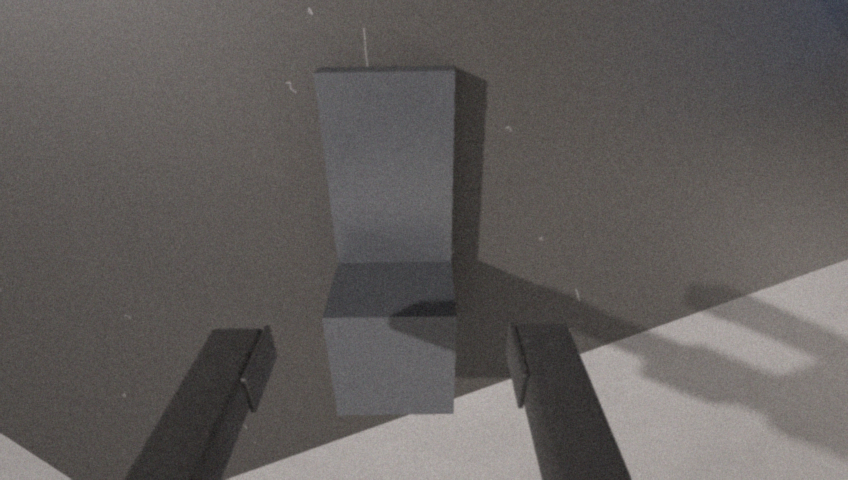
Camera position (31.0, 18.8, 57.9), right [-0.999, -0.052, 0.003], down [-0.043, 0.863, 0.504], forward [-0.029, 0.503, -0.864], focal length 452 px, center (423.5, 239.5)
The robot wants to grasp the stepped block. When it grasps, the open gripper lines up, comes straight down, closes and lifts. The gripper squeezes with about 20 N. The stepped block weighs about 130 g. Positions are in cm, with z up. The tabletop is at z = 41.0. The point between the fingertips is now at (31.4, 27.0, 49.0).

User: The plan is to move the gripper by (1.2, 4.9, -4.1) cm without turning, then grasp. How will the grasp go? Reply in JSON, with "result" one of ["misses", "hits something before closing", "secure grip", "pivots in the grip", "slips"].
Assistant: {"result": "hits something before closing"}
